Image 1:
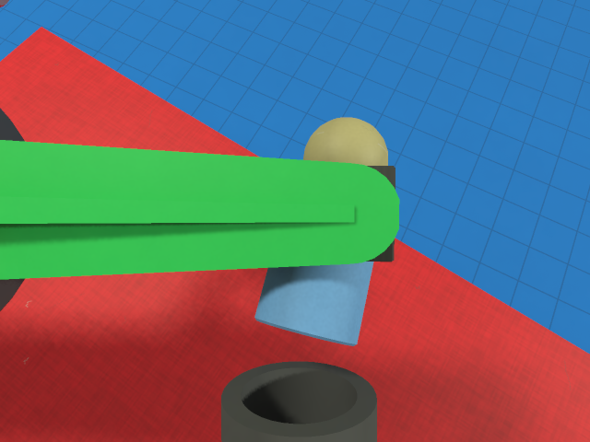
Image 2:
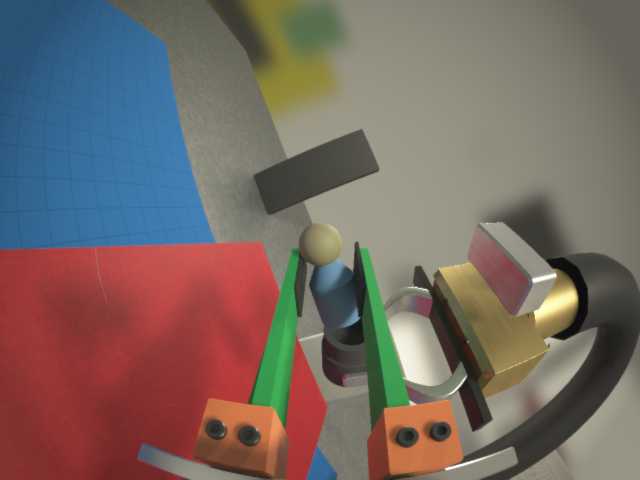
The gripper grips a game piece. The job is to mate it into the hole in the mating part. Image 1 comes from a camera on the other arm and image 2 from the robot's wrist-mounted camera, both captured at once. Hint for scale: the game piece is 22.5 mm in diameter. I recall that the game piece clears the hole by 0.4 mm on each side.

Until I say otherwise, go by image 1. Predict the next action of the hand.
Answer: Swing the game piece's back end 14° left and 15° toward the camera, pivoting on its leading end. Move the game piece 1.2 mm left and 5.4 mm toward the camera. Then push it straight in.
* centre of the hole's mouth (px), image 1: (298, 391)
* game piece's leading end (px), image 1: (304, 332)
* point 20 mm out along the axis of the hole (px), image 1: (298, 293)
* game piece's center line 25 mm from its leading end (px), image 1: (330, 223)
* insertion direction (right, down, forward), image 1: [0.00, 1.00, 0.02]
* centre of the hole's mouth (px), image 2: (351, 328)
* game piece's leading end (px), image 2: (342, 315)
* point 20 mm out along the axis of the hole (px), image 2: (354, 303)
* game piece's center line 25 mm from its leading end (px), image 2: (329, 274)
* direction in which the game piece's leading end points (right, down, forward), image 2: [0.28, 0.91, 0.29]
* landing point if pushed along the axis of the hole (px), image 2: (341, 327)
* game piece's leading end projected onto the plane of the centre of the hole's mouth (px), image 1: (304, 379)
